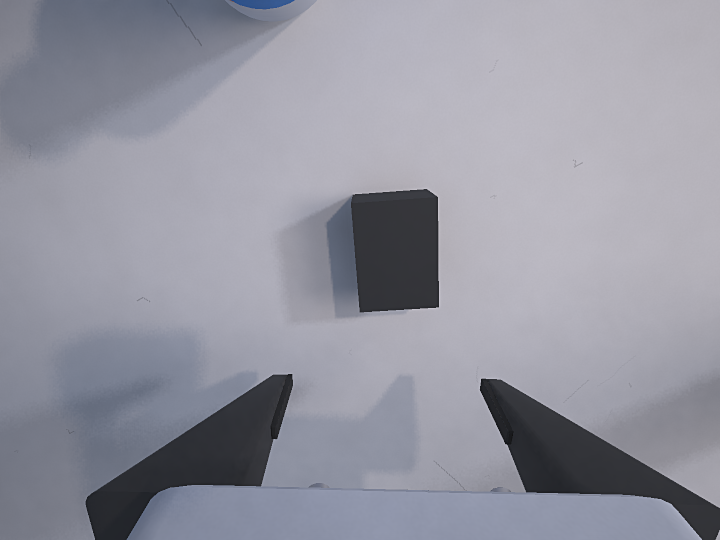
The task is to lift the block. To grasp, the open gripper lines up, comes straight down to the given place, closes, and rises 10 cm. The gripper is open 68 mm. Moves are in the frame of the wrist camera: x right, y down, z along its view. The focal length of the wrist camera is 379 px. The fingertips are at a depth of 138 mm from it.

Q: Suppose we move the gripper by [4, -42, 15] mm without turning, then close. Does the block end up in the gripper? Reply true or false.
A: false

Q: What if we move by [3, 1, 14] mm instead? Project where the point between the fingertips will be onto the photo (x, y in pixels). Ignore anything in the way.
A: [390, 373]

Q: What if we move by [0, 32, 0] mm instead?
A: [386, 468]
